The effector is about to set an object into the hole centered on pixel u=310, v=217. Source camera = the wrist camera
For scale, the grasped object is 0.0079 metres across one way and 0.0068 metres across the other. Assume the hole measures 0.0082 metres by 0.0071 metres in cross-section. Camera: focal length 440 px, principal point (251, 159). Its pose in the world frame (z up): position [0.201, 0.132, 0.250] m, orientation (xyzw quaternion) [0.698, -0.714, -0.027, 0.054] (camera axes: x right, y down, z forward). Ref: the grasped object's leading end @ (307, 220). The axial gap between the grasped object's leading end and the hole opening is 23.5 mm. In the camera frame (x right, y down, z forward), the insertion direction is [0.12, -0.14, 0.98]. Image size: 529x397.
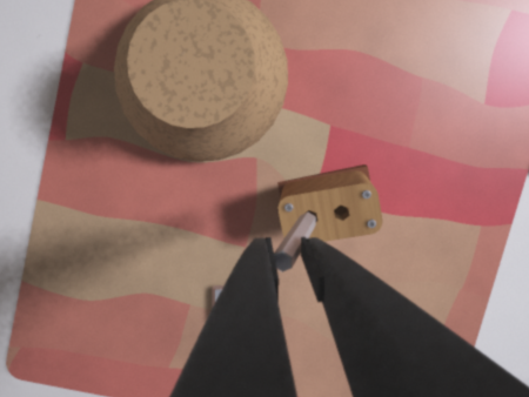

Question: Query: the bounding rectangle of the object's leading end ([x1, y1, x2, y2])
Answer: [301, 213, 314, 227]
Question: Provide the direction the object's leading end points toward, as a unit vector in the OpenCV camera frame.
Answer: [0.30, -0.16, 0.94]
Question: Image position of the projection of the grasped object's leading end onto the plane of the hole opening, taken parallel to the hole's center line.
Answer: (307, 206)
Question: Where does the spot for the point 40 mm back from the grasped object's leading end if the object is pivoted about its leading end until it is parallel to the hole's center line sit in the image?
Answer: (308, 251)
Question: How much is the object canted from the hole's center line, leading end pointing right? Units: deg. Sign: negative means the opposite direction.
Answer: 11
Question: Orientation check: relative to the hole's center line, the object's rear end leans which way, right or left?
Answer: left
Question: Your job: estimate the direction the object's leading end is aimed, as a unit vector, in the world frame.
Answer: [0.05, -0.34, -0.94]
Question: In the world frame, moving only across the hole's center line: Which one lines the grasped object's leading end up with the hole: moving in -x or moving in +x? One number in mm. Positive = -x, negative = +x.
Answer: 5.6
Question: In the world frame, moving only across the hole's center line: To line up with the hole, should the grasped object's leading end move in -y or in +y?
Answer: -y
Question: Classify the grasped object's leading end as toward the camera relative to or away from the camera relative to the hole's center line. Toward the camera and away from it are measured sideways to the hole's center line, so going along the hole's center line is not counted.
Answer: toward
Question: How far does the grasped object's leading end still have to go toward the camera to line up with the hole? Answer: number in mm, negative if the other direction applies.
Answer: -5.6
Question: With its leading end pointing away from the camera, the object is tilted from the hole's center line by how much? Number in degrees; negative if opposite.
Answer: -1
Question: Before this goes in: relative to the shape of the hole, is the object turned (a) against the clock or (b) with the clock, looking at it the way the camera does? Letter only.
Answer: b
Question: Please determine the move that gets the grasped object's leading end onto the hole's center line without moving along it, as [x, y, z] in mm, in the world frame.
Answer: [-5.6, -1.2, 0.0]
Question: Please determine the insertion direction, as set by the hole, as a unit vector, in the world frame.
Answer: [0.03, -0.16, -0.99]
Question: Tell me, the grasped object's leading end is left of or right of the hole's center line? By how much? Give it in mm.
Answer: left, 1.1 mm
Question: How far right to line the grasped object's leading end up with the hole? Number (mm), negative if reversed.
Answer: 1.1
